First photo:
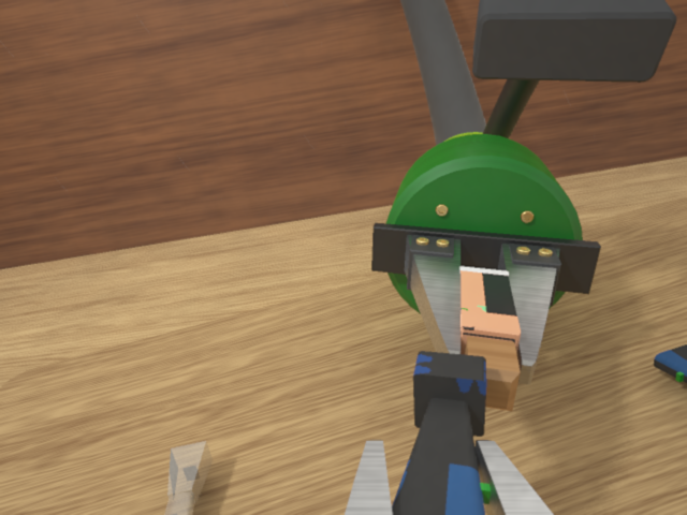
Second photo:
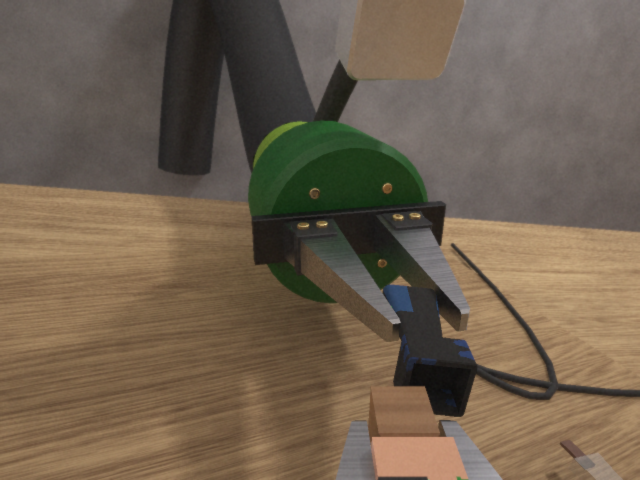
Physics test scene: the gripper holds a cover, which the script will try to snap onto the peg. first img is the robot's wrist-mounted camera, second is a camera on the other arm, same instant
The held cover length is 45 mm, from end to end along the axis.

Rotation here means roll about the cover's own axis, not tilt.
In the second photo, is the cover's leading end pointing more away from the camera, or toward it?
Toward
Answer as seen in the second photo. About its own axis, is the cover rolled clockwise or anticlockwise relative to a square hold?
Clockwise
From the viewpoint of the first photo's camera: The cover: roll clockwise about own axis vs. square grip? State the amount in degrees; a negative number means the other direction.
-6
